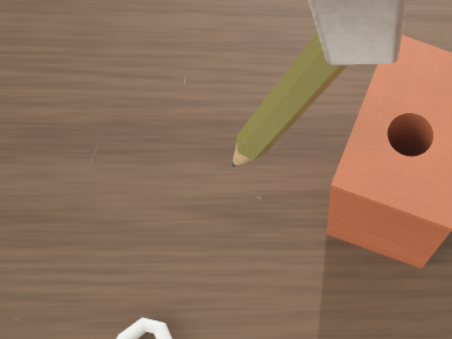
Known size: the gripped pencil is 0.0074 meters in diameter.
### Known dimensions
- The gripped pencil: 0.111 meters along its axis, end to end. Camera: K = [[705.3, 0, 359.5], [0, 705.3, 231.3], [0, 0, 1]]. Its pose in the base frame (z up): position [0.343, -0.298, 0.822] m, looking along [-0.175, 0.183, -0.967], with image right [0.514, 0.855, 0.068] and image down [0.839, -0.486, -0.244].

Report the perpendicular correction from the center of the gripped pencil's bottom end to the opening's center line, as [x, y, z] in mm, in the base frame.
[13.7, 41.2, 0.0]
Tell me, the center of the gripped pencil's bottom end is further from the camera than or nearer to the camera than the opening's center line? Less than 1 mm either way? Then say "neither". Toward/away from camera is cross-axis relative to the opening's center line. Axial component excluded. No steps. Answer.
Nearer
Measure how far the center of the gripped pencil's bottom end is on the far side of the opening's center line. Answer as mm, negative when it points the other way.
-11.1
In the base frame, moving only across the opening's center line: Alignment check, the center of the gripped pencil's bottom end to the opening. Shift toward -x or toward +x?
+x
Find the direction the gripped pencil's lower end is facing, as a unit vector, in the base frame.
[-0.17, -0.34, -0.93]
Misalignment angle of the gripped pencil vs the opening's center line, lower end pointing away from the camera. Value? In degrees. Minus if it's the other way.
-3
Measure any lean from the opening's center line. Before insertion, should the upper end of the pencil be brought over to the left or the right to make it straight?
left
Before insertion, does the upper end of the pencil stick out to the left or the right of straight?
right
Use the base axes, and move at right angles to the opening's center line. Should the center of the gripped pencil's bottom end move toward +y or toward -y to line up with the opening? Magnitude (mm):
+y, 41.2 mm
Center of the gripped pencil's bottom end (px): [233, 165]
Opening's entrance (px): [410, 134]
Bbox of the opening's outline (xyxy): [387, 113, 433, 156]
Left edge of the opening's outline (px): [387, 133]
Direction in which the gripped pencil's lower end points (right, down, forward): [-0.44, 0.25, 0.86]
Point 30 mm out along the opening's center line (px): [430, 79]
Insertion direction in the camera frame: [-0.07, 0.24, 0.97]
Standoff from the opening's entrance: 1.4 mm
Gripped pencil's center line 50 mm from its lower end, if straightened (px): [201, 65]
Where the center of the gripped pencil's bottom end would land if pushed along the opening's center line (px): [233, 167]
